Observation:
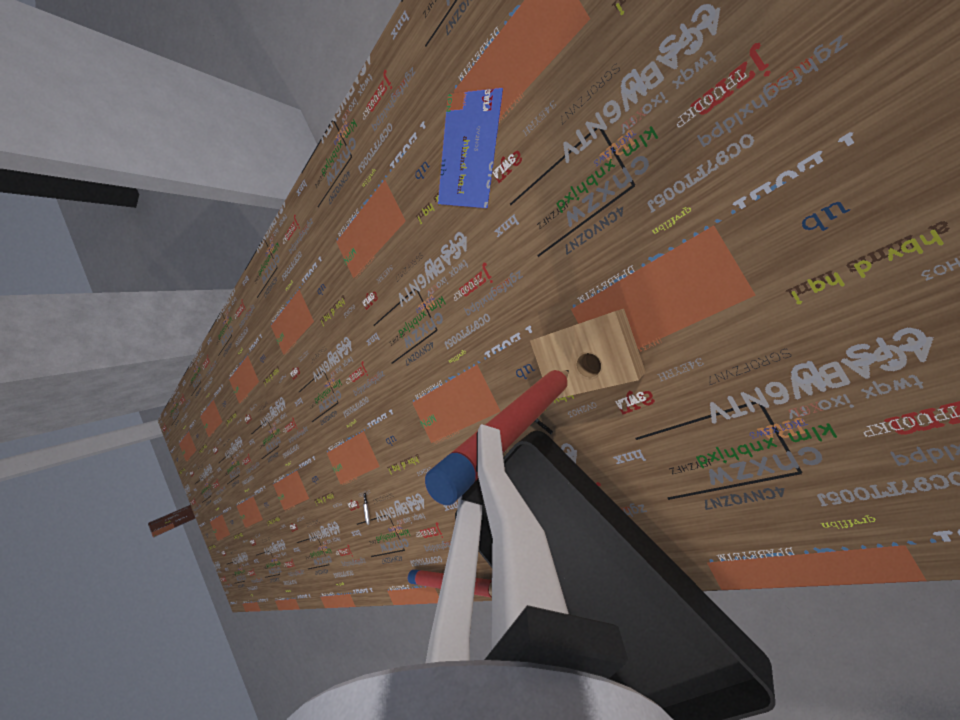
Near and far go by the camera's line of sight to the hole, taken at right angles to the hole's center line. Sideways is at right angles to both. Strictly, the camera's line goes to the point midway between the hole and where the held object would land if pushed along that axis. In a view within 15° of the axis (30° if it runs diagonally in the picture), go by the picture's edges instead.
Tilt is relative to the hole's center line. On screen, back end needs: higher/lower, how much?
Higher, 5°
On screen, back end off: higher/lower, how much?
Lower, 5°
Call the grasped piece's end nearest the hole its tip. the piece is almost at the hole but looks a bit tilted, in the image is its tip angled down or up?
its tip is angled up.
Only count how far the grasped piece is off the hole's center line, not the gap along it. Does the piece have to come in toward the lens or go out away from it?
in
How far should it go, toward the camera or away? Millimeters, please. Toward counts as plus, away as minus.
+12 mm
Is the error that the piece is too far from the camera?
Yes
